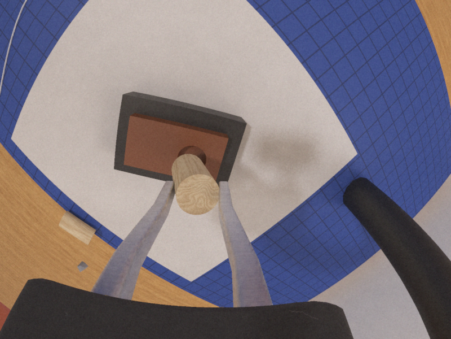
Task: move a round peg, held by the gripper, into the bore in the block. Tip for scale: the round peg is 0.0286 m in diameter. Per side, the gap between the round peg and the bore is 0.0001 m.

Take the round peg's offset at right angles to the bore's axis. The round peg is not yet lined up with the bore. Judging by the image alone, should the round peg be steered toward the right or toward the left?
Toward the right
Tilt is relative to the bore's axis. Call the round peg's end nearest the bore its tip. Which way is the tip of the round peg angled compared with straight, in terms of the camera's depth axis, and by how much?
Away from the camera, 8.9°
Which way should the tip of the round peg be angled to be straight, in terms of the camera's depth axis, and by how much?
Toward the camera, 8.9°
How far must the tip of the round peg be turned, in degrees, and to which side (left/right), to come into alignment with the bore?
9.5 degrees, right
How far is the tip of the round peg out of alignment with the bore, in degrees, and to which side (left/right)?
9.5 degrees, left
